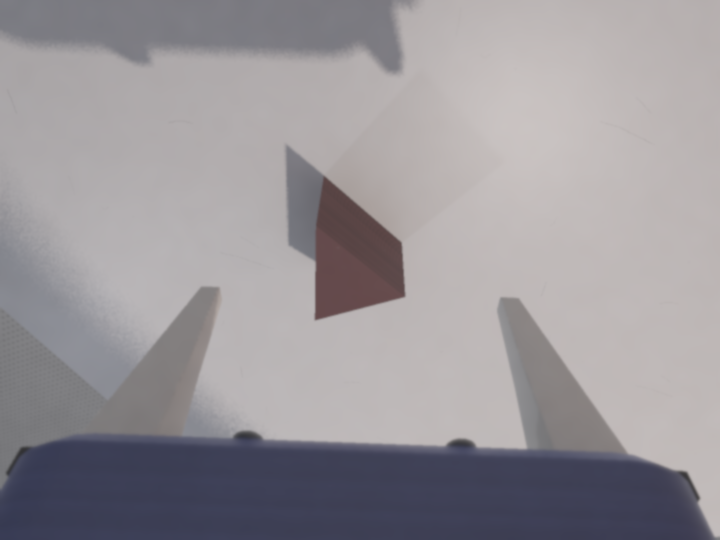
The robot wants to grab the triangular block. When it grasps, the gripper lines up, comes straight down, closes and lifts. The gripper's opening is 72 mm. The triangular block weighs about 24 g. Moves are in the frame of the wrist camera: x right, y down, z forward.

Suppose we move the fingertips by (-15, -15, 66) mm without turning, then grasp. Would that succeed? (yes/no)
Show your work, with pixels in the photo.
Open fingertips: (227, 246) and (413, 253)
Their height above the table: 21 mm
Way in: clear.
The fingers overlap it by 14 mm from their tips.
Width at the pads: 20 mm
Once gripped, the pads press on it about 25° from head-on.
Weight: about 24 g
Center of mass: (347, 254), 5 mm horizontally from the middle of where it's gripped
The pads can hold that.
Answer: yes

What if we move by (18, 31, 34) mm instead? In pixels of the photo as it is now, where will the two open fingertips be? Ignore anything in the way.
(304, 385) and (526, 393)

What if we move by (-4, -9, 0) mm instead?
(204, 258) and (481, 268)

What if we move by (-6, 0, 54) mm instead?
(244, 286) and (442, 293)

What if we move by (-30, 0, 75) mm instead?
(196, 284) and (375, 291)
